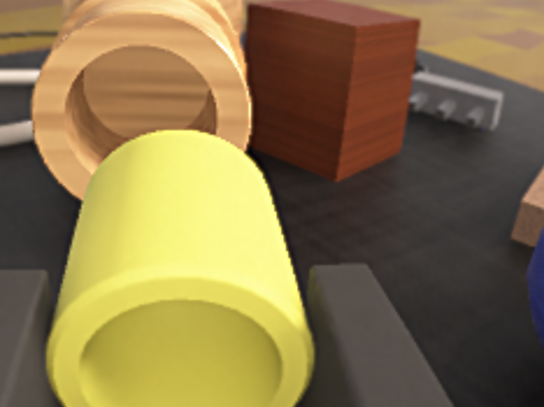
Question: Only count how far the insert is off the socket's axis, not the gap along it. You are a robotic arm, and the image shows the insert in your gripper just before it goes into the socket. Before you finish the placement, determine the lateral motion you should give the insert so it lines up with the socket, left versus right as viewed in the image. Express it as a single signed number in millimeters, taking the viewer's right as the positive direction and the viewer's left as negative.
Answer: -7 mm
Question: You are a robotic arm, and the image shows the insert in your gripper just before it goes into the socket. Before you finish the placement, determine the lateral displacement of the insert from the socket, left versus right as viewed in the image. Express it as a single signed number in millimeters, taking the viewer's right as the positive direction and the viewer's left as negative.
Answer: +7 mm
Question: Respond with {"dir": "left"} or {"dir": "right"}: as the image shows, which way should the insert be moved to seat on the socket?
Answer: {"dir": "left"}
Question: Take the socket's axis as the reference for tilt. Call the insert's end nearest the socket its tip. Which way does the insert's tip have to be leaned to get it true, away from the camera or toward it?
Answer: Away
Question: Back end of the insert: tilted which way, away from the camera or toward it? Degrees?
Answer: Away from the camera, 2°
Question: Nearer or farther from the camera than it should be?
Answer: farther
